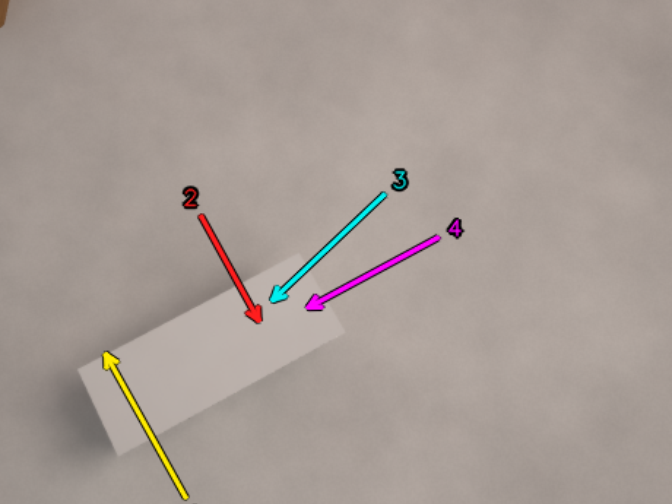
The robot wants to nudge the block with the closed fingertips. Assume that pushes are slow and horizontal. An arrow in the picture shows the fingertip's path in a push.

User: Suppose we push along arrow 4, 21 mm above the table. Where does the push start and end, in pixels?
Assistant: From [437, 237] to [308, 307]

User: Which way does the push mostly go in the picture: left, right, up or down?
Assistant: left

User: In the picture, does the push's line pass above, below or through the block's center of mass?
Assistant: Through it

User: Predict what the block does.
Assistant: It slides along with almost no turn.
